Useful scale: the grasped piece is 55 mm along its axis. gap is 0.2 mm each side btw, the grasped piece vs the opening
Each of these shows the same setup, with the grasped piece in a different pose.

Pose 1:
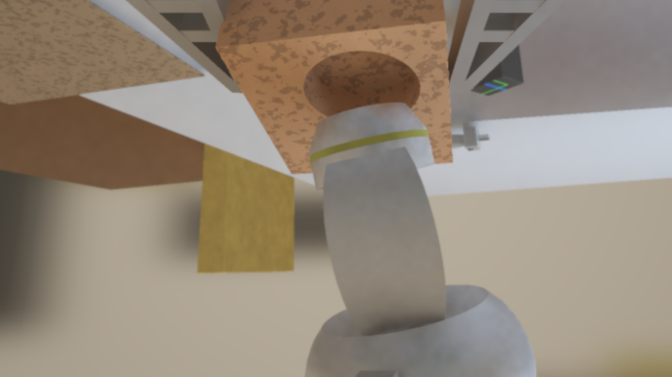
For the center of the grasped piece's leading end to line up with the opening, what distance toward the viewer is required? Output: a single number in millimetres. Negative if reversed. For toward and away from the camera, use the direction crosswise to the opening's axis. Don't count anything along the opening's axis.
0

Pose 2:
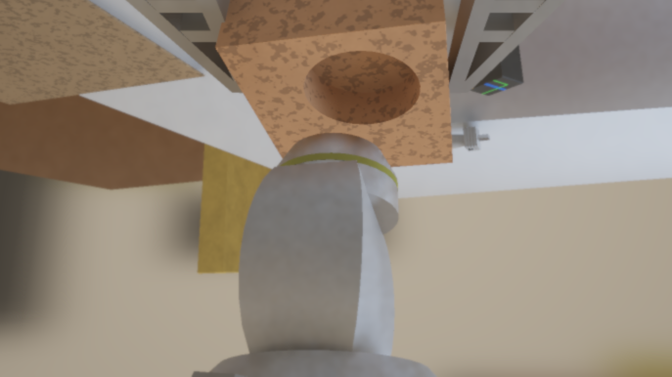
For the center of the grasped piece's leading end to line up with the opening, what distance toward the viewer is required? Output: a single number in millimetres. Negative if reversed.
3

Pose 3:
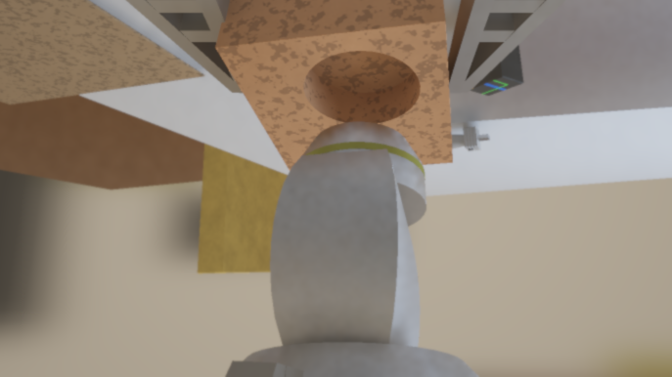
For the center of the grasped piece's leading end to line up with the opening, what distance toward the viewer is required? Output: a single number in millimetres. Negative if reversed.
0

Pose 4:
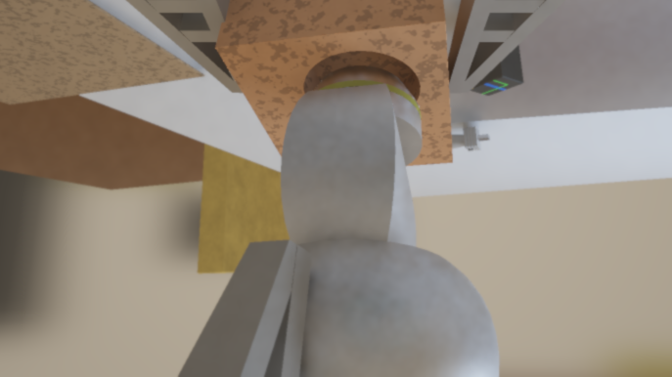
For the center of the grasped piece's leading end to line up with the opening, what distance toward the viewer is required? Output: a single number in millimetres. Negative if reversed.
0

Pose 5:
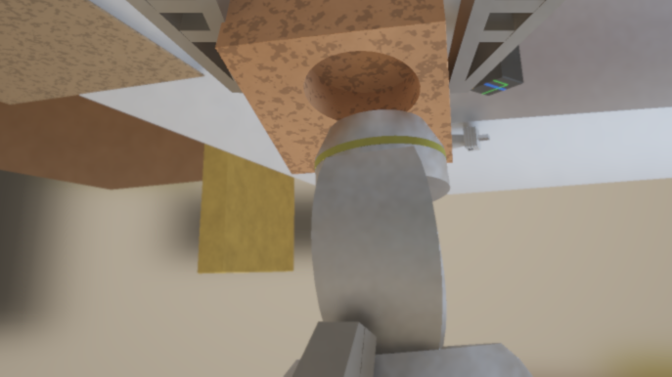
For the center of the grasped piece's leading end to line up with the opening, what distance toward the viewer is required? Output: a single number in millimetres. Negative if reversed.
-3

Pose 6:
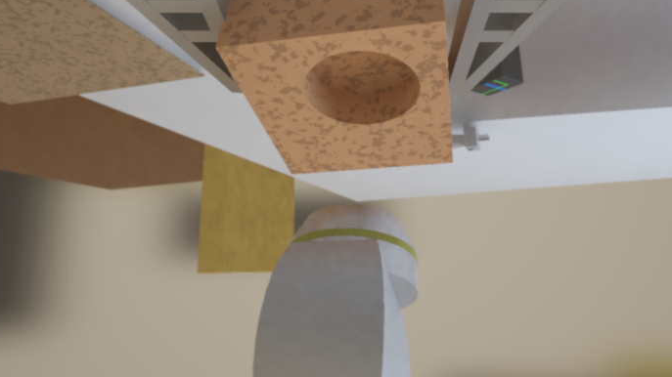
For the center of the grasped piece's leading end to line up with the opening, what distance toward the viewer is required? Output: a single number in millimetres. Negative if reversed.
7

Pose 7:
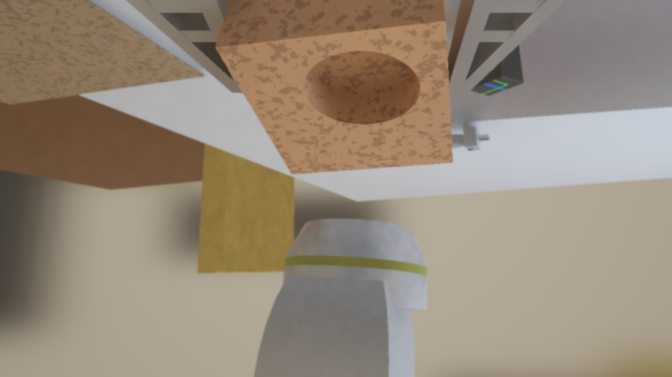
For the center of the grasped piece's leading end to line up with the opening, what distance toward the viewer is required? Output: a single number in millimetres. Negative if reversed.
0

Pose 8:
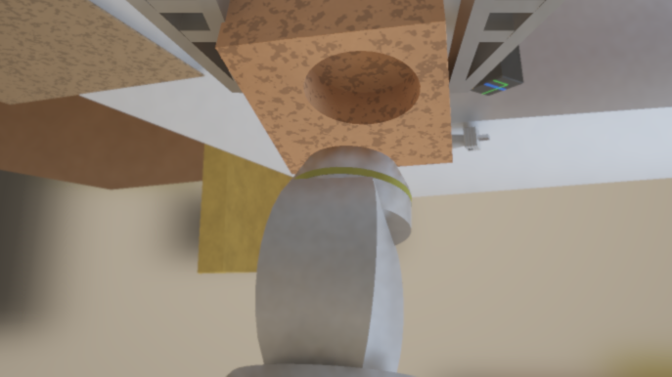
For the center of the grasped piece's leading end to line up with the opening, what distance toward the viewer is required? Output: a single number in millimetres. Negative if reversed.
5
